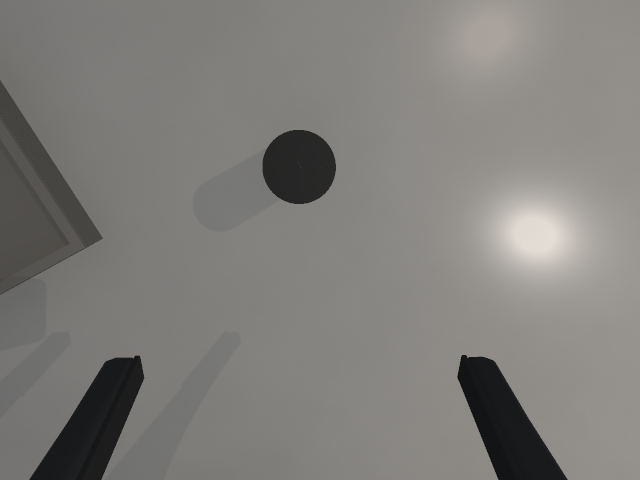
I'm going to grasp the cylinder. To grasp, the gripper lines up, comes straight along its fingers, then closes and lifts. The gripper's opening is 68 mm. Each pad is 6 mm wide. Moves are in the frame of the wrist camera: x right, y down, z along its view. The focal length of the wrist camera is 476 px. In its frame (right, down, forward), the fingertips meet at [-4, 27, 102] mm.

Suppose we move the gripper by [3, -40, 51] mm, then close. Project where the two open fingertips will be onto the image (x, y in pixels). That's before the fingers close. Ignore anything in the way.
[211, 200] and [422, 202]

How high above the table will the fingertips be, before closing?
89 mm

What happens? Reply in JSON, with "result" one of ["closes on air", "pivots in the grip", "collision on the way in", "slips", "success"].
{"result": "closes on air"}

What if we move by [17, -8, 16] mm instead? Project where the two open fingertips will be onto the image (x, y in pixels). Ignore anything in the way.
[235, 315] and [507, 316]

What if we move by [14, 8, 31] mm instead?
[234, 366] and [475, 366]
